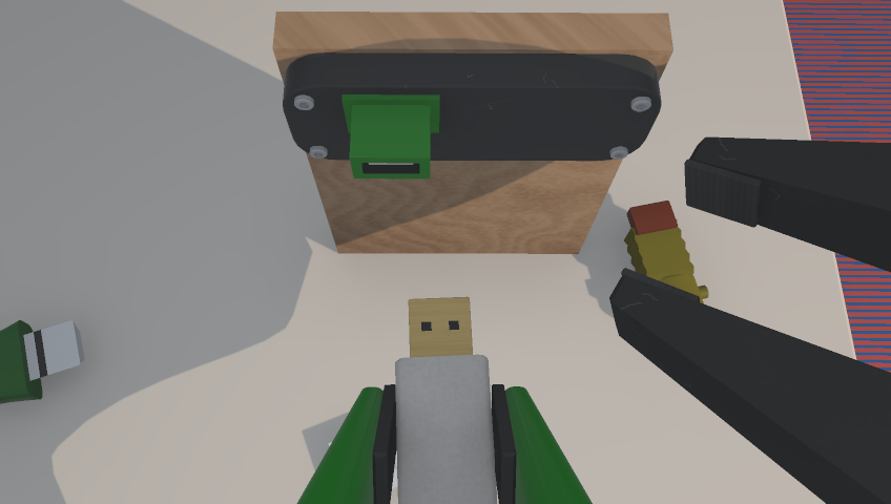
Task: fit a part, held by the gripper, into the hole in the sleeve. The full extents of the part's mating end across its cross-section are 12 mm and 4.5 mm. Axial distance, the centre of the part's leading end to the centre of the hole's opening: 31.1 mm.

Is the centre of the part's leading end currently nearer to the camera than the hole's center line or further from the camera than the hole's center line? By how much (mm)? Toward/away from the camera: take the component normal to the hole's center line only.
nearer, 3 mm
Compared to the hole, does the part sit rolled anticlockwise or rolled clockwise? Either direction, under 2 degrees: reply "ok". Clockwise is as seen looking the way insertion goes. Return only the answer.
ok
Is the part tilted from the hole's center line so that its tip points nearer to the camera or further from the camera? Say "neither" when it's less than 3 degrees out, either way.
neither
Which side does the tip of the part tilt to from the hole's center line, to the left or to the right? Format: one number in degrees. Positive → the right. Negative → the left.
-2
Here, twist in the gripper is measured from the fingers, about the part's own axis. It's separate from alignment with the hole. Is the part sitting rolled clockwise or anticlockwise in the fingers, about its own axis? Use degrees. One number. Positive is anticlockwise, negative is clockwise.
0
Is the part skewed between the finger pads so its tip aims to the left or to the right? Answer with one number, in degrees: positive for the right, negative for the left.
-2
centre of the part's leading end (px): [438, 301]
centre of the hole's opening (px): [390, 168]
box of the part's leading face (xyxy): [408, 296, 469, 305]
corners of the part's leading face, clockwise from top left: [408, 298], [469, 296], [468, 303], [409, 305]
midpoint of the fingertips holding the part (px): [444, 411]
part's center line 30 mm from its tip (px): [445, 457]
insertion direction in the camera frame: [0.00, -0.93, 0.38]
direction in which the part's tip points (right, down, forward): [-0.04, -0.93, 0.36]
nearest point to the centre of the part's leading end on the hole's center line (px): [387, 305]
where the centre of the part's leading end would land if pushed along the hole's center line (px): [439, 162]
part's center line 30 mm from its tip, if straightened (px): [438, 457]
